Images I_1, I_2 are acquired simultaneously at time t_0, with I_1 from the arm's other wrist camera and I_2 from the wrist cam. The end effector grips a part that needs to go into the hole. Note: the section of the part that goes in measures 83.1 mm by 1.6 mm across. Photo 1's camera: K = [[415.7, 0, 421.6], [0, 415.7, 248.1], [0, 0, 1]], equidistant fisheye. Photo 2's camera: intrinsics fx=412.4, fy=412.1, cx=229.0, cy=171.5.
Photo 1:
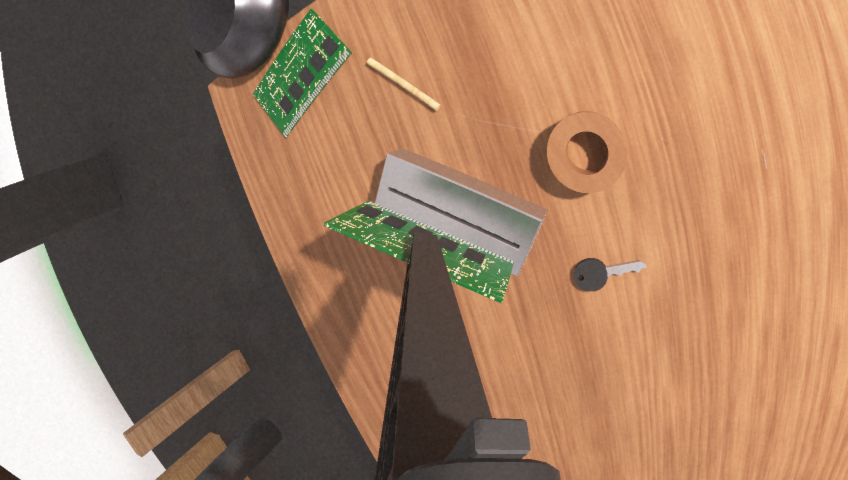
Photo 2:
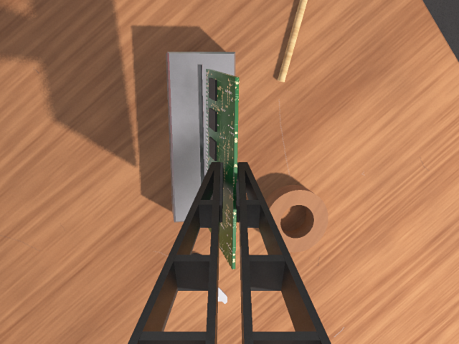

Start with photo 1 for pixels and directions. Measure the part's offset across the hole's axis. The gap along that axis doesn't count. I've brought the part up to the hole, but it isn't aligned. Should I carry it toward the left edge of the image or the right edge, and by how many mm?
The left edge, 2 mm
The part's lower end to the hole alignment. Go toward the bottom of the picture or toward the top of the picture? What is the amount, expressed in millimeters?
Up, 1 mm
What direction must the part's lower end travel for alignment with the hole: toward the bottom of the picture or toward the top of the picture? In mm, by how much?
Up, 1 mm
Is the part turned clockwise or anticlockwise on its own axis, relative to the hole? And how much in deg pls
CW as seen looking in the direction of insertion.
0°
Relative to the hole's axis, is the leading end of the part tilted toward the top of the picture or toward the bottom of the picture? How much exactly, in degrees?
Down, 4°
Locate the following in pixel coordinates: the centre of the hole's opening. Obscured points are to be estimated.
[451, 216]
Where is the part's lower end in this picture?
[439, 231]
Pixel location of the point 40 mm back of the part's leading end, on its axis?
[414, 255]
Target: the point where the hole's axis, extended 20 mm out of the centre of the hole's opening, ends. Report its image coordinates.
[437, 227]
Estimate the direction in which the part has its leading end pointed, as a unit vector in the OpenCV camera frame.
[0.30, -0.30, 0.90]
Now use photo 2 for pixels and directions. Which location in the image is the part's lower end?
[207, 151]
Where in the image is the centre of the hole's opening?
[201, 140]
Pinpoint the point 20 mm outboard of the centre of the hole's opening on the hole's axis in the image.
[206, 146]
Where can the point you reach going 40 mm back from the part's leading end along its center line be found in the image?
[230, 175]
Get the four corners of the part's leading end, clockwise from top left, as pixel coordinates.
[205, 72], [208, 72], [209, 221], [206, 222]
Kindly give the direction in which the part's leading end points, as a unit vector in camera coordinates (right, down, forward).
[-0.29, -0.30, 0.91]
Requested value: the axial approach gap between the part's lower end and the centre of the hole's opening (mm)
23 mm
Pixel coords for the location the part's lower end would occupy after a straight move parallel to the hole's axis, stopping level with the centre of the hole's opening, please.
[202, 144]
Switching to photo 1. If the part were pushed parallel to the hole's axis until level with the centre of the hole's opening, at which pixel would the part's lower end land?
[454, 218]
